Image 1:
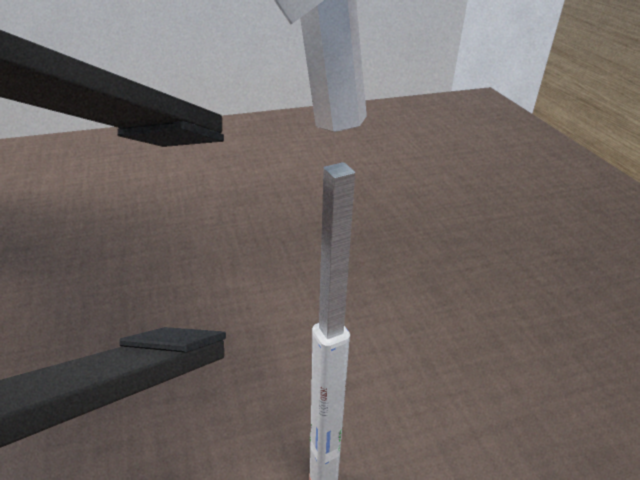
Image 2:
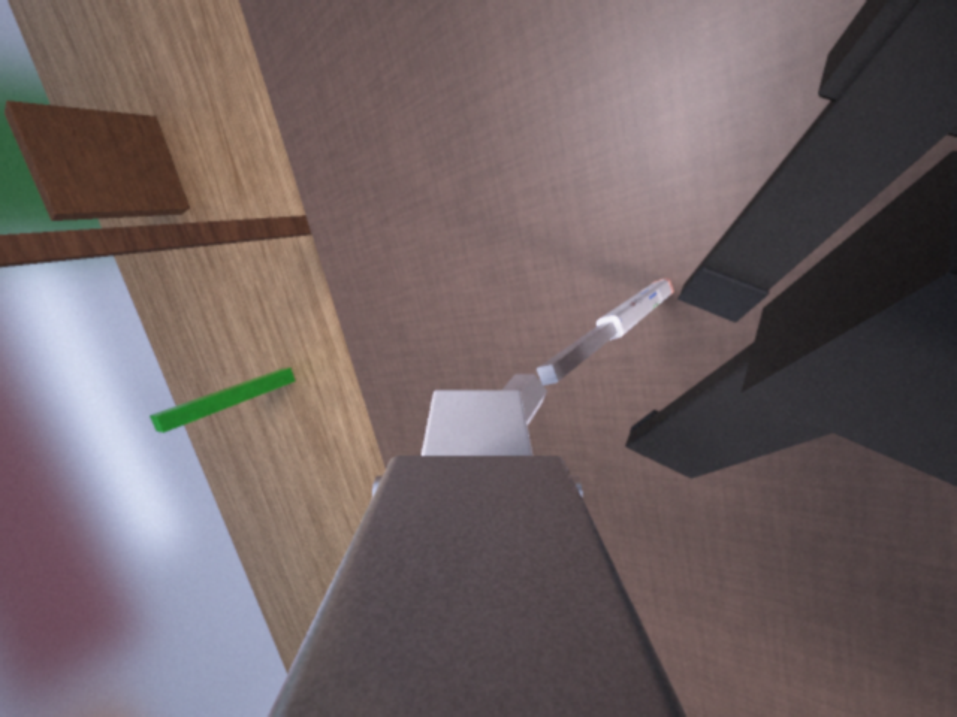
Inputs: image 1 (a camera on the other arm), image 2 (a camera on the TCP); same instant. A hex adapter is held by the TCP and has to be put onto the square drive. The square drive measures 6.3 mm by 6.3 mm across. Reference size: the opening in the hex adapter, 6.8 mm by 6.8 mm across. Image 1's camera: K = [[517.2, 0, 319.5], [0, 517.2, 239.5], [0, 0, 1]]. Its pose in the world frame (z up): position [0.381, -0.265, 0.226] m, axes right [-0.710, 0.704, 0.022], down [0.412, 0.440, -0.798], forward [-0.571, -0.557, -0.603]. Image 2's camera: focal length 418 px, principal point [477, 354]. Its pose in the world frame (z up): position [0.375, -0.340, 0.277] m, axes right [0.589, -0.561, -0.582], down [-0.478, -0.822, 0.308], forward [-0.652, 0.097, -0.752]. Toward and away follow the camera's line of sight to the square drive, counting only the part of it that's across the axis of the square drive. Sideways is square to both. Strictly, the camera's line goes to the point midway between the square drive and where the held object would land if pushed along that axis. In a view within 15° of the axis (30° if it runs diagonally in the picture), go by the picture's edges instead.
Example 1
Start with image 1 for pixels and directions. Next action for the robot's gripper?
Swing the hex adapter's tail end 9° right and 4° to the near side, pivoting on its leading end. Turn it 16° counterclockwise, as seen from its tail end. Then slide it straight on.
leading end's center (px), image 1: [341, 122]
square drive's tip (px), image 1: [339, 169]
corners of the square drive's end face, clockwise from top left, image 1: [322, 167], [343, 162], [355, 172], [334, 178]
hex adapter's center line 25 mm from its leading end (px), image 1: [328, 13]
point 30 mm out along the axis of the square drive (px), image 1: [345, 53]
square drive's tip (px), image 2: [547, 375]
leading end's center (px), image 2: [528, 389]
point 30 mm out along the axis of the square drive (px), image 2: [499, 411]
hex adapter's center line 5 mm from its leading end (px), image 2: [522, 397]
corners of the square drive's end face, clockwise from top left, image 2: [536, 368], [552, 364], [558, 382], [542, 385]
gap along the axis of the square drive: 13 mm
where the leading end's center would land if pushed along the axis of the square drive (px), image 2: [547, 374]
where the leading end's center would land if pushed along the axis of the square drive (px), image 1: [339, 170]
